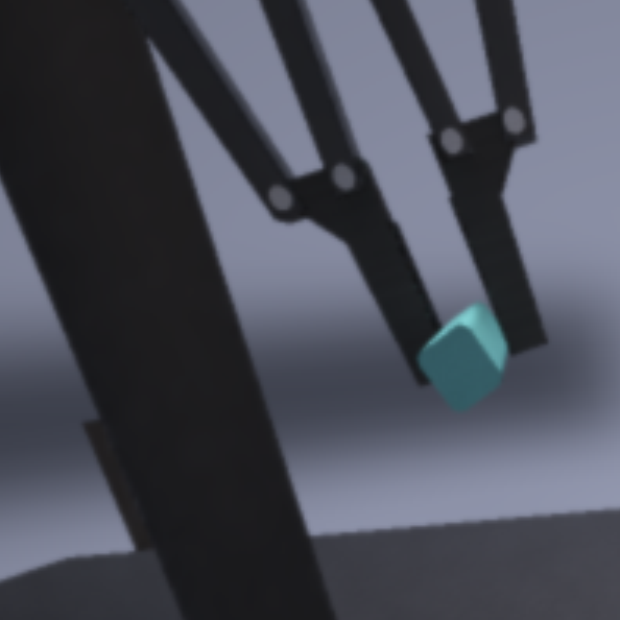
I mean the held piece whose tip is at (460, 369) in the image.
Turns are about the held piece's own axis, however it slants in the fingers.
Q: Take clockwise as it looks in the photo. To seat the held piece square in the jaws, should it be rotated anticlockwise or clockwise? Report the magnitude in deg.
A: 15° clockwise
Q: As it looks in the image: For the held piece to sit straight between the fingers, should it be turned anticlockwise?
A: No
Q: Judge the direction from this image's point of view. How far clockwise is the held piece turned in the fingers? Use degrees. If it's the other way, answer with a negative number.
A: -15
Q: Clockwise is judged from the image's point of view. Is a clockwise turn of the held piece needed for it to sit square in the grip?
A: Yes
